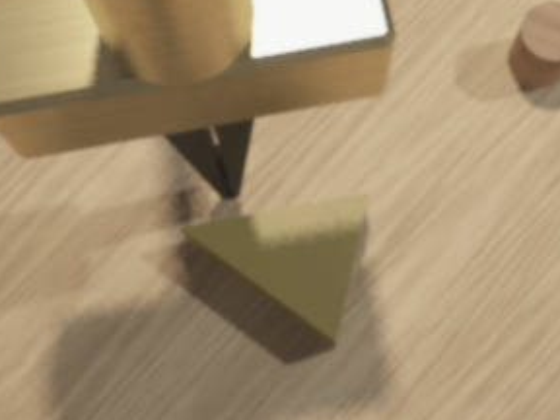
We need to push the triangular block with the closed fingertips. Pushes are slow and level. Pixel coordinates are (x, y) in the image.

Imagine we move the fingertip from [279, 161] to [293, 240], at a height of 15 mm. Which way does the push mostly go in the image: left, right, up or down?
down

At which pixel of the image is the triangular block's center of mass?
[295, 259]

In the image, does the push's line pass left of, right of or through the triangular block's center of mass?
Through it

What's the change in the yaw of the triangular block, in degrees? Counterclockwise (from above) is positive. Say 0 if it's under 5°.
0
